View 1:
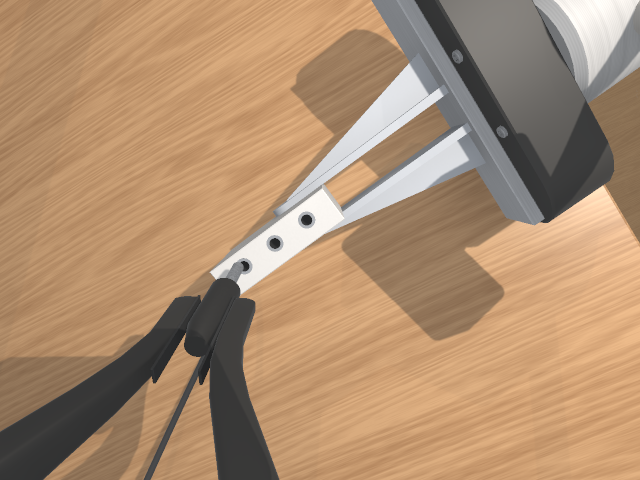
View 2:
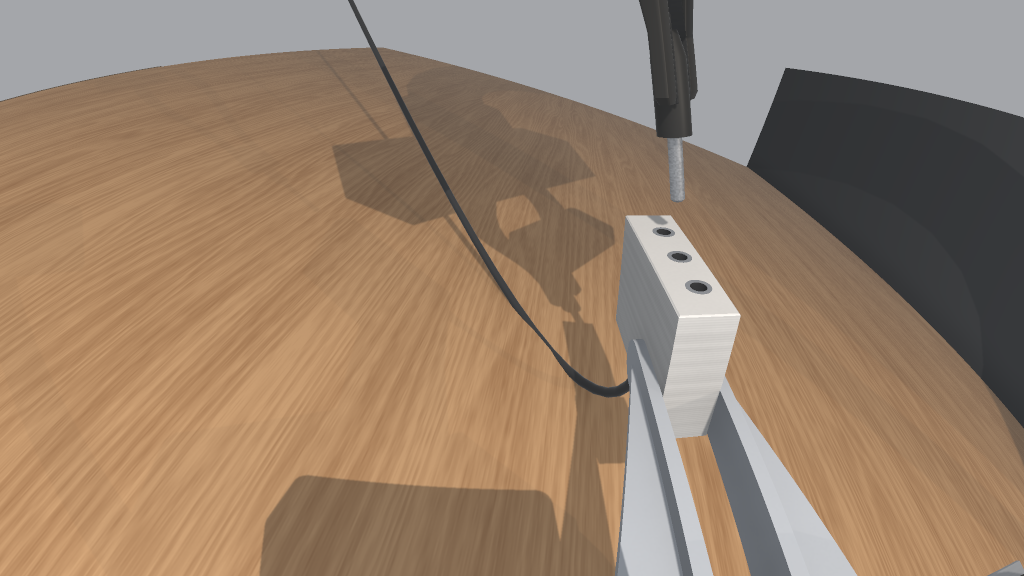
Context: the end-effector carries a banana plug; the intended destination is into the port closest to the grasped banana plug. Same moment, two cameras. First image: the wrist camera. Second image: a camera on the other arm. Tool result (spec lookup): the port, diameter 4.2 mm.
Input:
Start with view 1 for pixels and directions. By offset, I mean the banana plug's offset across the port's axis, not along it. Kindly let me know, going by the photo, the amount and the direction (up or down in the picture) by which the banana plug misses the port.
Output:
Up, 3.1 mm

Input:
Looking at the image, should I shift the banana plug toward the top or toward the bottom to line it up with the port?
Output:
Shift it toward the bottom of the image.

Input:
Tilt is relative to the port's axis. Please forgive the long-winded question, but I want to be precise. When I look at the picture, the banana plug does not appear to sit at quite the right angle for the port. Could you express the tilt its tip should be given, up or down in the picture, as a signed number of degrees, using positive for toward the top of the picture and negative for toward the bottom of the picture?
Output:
-9°

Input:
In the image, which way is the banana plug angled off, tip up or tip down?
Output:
Tip up
